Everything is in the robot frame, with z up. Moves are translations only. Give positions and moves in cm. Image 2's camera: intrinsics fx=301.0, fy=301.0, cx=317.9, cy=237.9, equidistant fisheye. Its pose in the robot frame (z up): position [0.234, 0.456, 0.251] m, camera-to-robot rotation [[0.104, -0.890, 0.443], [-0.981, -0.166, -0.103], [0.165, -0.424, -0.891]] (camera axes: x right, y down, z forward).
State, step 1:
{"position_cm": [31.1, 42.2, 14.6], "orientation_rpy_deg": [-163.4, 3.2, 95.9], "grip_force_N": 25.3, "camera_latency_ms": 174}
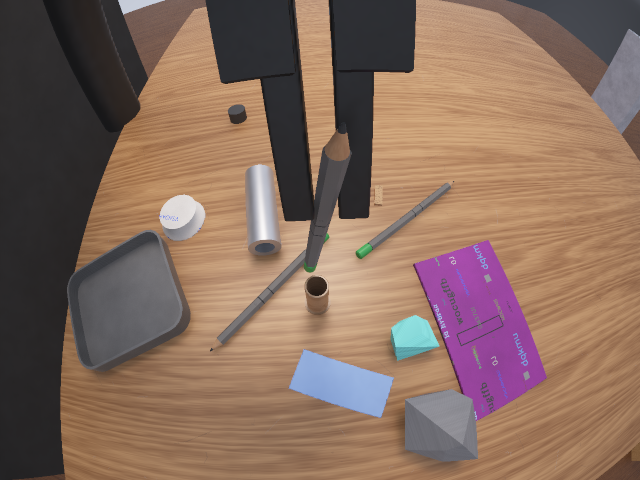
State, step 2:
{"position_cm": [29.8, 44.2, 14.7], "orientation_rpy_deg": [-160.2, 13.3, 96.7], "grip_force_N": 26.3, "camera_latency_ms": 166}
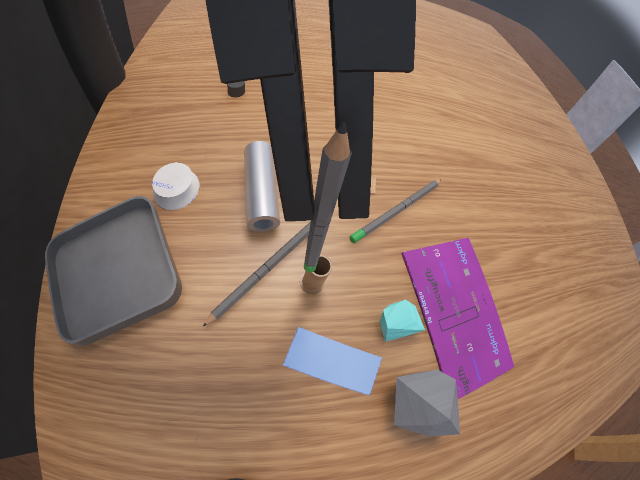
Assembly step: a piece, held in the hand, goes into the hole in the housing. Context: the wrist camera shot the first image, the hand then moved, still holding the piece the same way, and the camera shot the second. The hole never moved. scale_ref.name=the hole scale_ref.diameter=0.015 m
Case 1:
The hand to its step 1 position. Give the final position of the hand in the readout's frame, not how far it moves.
[31.1, 42.2, 14.6]

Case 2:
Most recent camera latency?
166 ms
